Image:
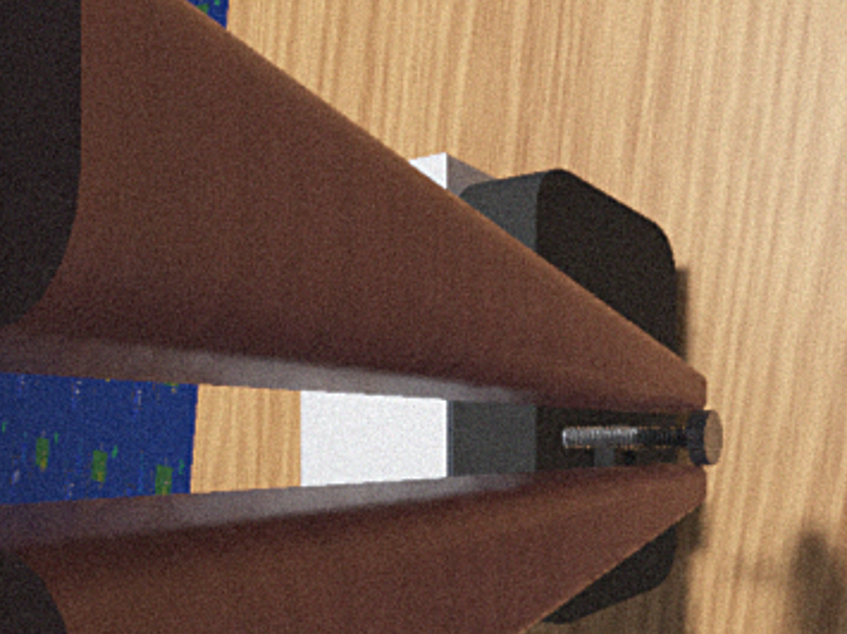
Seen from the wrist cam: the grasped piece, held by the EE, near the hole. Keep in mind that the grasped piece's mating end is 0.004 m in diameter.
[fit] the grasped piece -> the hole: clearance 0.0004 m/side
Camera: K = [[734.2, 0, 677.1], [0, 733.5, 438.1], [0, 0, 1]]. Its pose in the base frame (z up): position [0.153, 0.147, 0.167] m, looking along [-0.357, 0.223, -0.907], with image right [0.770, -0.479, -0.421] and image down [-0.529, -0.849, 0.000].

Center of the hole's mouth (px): (629, 456)
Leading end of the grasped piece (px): (567, 437)
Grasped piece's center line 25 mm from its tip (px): (692, 437)
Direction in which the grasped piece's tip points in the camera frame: [-0.92, 0.00, 0.39]
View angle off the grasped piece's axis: 58.8 deg
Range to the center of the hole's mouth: 16.9 cm
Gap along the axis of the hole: 5.2 mm
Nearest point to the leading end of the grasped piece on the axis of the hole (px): (649, 456)
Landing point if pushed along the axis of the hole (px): (544, 437)
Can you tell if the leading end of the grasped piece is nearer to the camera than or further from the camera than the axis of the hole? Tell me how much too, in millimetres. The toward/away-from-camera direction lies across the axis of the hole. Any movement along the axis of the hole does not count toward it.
Nearer, 33.4 mm
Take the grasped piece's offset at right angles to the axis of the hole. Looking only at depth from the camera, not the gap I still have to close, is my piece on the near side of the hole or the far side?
It's on the near side.
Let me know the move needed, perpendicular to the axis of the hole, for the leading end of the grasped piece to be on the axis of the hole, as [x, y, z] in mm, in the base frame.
[-2.3, -3.6, -33.4]
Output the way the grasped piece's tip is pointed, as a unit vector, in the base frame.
[-0.85, 0.53, 0.04]
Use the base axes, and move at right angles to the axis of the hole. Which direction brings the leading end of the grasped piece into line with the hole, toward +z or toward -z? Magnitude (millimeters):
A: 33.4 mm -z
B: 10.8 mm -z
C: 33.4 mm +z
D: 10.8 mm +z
A
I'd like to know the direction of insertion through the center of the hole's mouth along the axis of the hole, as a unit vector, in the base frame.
[-0.85, 0.53, 0.00]
